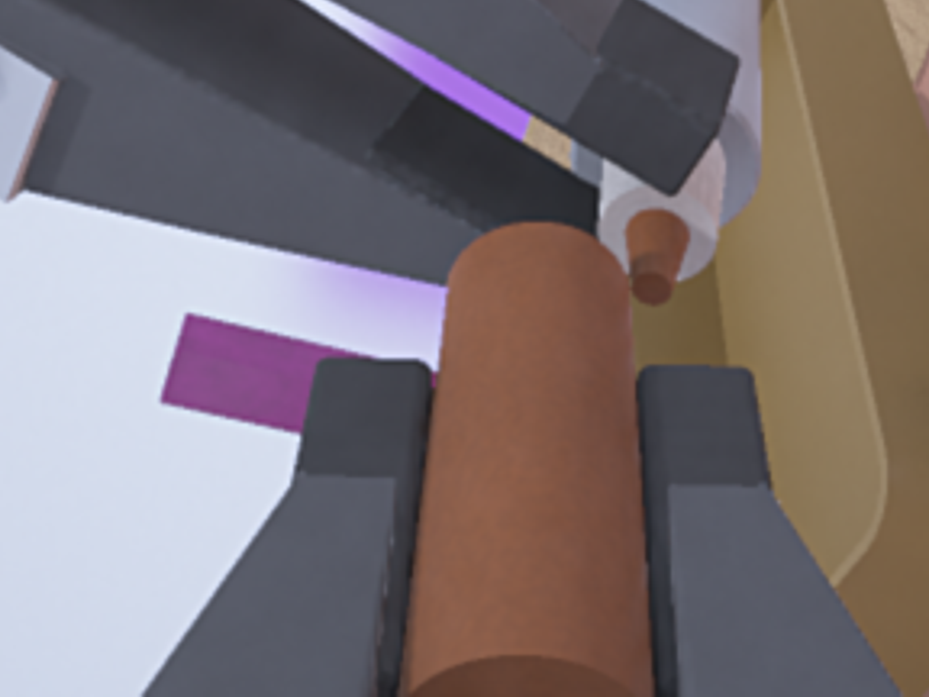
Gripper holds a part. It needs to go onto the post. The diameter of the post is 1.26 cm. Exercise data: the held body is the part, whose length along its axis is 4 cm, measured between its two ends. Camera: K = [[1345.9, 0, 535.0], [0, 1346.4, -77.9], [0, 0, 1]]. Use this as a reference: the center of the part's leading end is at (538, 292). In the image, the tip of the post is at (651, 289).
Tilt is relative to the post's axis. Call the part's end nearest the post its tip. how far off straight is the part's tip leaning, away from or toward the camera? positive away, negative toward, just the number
-2°

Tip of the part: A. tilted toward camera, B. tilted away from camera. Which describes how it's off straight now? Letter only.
A
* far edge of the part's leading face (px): (529, 360)
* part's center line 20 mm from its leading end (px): (532, 475)
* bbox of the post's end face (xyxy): [631, 272, 672, 305]
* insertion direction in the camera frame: [0.14, -0.41, 0.90]
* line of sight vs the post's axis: 39 degrees
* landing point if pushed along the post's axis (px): (542, 273)
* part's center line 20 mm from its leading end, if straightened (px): (501, 464)
